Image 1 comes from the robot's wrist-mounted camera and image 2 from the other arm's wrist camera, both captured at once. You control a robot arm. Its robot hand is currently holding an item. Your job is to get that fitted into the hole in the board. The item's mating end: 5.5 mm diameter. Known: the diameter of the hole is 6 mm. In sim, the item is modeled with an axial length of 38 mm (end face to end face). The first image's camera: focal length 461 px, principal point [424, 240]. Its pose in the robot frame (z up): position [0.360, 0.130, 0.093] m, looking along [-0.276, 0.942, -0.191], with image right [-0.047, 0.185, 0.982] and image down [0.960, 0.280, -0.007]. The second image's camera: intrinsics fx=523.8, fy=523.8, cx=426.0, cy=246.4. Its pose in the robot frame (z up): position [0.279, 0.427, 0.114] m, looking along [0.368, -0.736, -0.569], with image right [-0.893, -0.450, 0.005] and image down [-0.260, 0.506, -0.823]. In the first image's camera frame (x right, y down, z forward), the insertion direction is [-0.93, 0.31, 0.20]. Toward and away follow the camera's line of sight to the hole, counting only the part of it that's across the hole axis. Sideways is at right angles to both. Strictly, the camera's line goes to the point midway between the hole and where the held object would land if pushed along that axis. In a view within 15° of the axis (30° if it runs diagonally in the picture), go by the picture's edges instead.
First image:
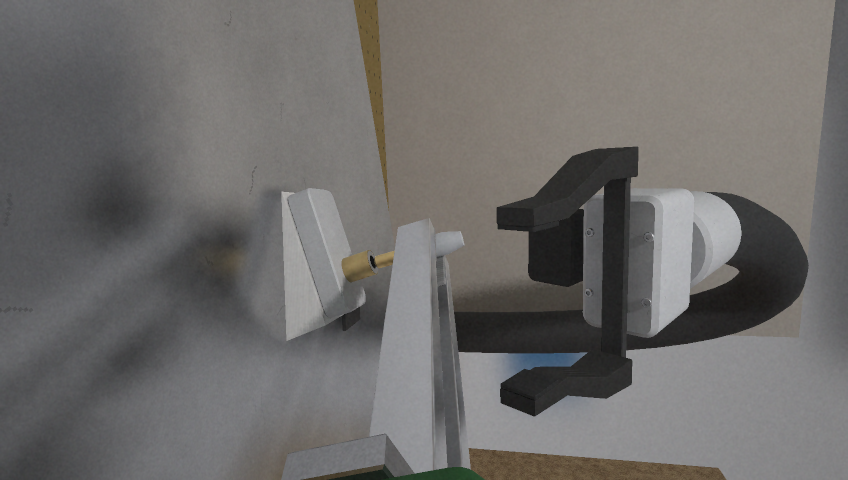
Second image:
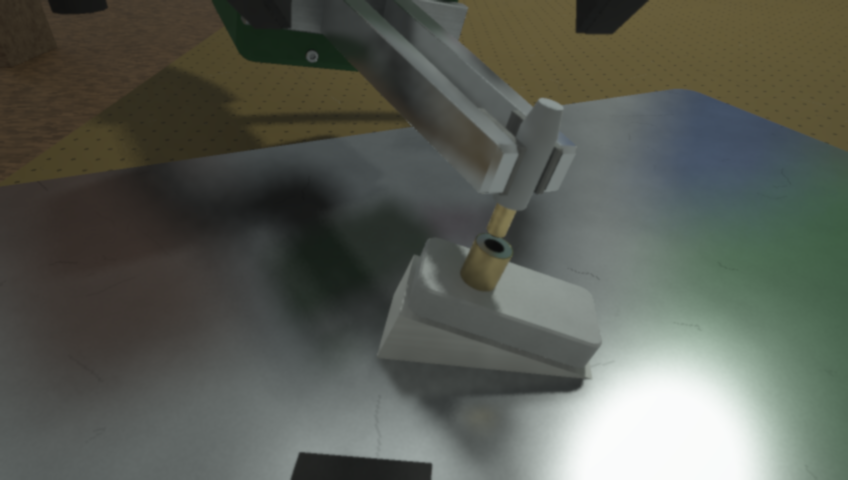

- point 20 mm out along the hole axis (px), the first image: [415, 247]
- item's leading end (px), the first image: [375, 262]
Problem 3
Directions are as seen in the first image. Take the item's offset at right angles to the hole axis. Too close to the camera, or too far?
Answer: Too close.
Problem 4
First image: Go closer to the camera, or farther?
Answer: Farther.
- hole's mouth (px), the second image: [494, 245]
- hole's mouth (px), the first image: [372, 262]
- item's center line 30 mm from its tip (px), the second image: [537, 134]
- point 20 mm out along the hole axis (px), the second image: [524, 184]
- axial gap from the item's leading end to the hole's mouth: 2.1 mm
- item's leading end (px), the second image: [495, 233]
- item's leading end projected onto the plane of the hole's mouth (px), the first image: [371, 264]
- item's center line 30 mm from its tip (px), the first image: [443, 243]
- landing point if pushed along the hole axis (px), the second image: [492, 239]
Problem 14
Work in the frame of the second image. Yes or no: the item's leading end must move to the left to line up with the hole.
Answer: no
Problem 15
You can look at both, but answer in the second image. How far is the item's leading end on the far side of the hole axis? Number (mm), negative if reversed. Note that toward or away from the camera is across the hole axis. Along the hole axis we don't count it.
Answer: 2.5
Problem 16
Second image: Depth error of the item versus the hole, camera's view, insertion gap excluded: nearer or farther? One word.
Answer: farther
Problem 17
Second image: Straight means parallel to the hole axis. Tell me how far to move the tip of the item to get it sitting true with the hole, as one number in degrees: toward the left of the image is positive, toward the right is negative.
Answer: 2.4°
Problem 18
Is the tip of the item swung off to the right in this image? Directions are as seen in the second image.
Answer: Yes.
